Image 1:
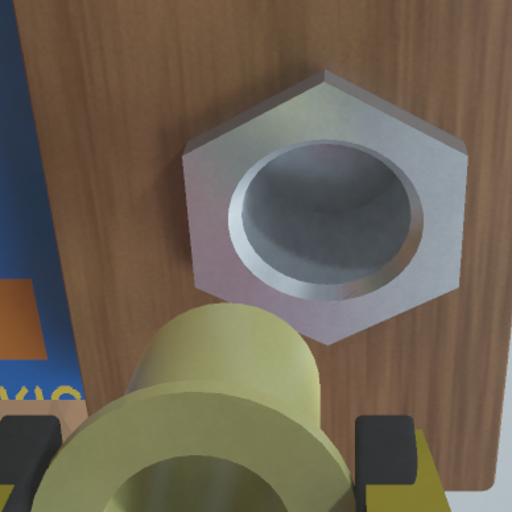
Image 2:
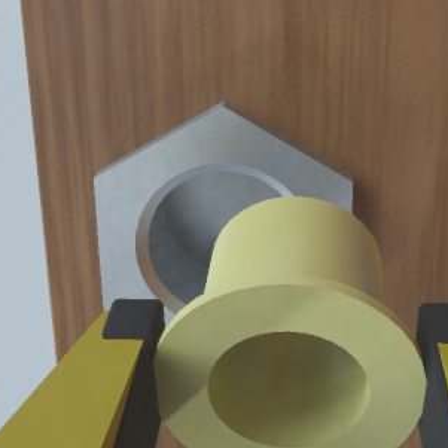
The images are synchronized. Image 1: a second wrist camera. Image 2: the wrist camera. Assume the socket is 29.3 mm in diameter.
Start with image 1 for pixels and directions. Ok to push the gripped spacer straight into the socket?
Not yet. Swing the gripped spacer's rear end 14° away from the camera, pivoting on its leading end. Move the gripped spacer 12.2 mm right and 9.5 mm toward the camera. Then guide it straight in.
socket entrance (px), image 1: (326, 224)
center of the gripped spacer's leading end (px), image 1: (227, 389)
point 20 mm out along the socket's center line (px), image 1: (322, 308)
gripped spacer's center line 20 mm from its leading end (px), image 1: (205, 496)
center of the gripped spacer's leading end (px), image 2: (296, 268)
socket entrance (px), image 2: (224, 249)
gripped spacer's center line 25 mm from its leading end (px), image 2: (289, 384)
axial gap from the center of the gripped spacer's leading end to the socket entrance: 27.1 mm
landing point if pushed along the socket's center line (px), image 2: (296, 210)
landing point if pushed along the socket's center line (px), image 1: (250, 261)
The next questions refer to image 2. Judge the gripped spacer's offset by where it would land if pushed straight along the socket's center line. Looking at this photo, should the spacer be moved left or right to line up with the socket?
It should be moved left.
